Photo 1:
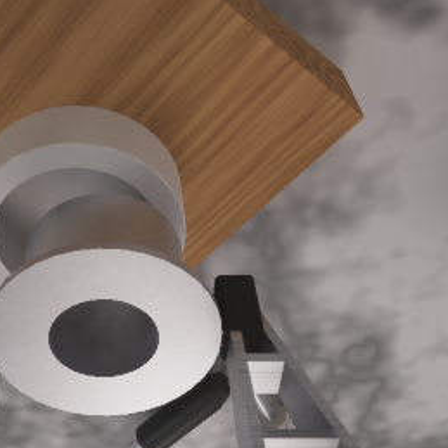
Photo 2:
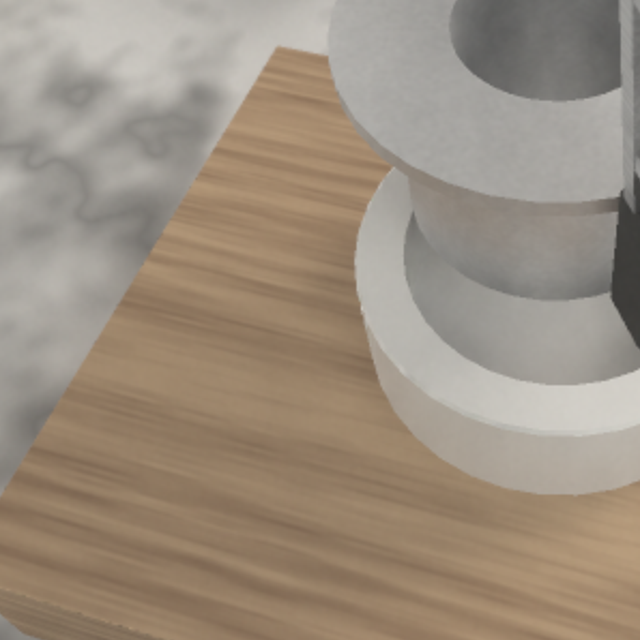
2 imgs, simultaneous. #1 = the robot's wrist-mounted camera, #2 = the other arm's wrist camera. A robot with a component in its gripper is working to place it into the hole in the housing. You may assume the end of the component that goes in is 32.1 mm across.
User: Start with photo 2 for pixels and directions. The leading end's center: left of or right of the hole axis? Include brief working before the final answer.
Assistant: Leading end at (553,179), hole at (560,245)
Gap along the axis ≈ 4.4 mm
Pushed straight in, it lands at (553,203)
Its miss has a component of 8.2 px left
Scale that way ≈ 8.84 px/mm
Offset = 8.2 / 8.84 = 0.9 mm
So: Left

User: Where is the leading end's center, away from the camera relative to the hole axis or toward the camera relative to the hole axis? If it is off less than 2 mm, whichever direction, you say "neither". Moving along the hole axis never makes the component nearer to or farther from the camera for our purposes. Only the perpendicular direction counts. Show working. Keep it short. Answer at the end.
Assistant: Photo 2: leading end at (553,179), hole at (560,245)
Photo 1: leading end at (103,257), hole at (76,238)
Let g be the gap along the axis, d the offset away from photo 2's camera, and s the offset to the right in photo 2
s ≈ -0.9 mm
In photo 2 it looks 7.3 mm out along the axis: 0.58 g + 0.81 d + 0.01 s = 7.3
In photo 1 it looks 5.8 mm across the axis (right is positive): 0.93 d - 0.36 s = 5.8
Solving: g = 4.4 mm, d = 5.9 mm
So: Away

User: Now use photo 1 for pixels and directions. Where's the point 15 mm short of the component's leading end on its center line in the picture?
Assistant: (103,307)

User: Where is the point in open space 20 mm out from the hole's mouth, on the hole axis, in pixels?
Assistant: (73,303)

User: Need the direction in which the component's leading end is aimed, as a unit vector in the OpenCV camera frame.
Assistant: [0.00, -0.65, 0.76]

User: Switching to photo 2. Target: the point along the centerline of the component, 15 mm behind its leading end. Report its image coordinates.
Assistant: (555,86)

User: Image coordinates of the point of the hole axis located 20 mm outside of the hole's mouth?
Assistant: (563,125)

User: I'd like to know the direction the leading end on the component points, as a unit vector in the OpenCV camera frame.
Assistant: [0.01, 0.64, 0.77]

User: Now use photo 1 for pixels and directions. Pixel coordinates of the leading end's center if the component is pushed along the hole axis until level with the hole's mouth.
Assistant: (103,243)
